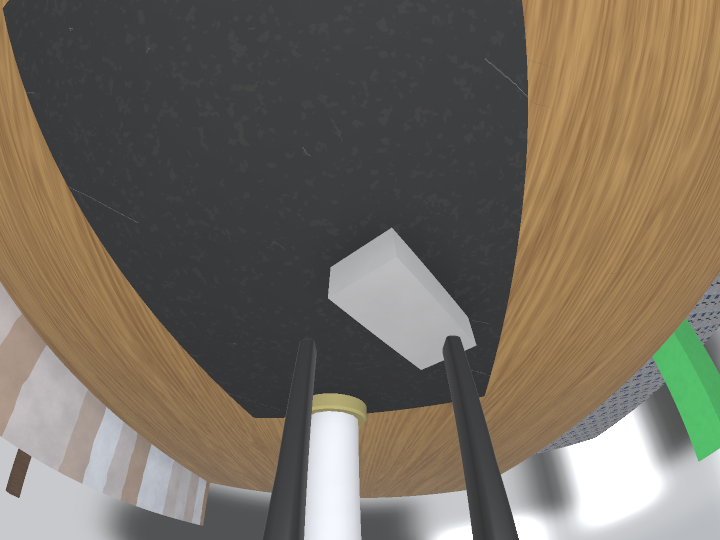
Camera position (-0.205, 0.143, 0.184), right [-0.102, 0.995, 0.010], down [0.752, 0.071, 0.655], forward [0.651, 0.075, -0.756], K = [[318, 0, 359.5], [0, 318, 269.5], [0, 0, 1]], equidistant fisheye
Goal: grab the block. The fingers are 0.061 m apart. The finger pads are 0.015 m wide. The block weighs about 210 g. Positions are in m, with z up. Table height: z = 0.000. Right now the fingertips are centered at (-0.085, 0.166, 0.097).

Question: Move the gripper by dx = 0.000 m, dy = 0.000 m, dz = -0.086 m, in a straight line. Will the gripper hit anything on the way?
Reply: No

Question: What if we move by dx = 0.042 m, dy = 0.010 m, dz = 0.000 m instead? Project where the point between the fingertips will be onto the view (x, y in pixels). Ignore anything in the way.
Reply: (386, 388)

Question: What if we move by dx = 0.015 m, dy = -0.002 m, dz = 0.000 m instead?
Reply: (372, 362)

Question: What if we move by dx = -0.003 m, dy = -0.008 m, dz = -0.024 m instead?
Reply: (362, 302)

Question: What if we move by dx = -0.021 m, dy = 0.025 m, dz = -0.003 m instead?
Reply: (444, 314)
